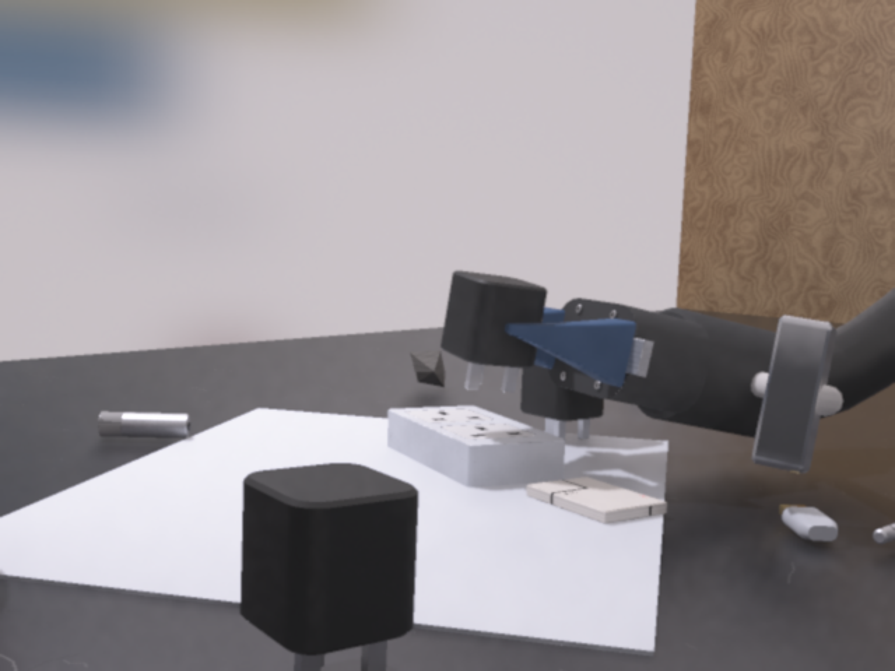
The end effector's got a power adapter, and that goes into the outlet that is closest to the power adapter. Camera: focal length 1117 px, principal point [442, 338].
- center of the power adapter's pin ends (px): [481, 386]
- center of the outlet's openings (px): [487, 431]
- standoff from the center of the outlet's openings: 25.3 mm
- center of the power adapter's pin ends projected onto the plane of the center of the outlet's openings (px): [479, 433]
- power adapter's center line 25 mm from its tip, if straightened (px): [483, 339]
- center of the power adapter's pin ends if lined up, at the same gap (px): [490, 384]
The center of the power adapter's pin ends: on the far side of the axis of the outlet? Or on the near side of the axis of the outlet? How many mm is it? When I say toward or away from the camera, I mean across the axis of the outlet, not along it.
Unclear from this view: probably between 16.0 mm to the near side and 1.0 mm to the far side. A closer look or another angle would help.
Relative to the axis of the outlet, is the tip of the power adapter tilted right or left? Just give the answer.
left
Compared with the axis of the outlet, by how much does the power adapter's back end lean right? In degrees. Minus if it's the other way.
7.1
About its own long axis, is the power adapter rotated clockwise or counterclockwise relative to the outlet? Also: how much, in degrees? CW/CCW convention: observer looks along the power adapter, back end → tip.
0.0°
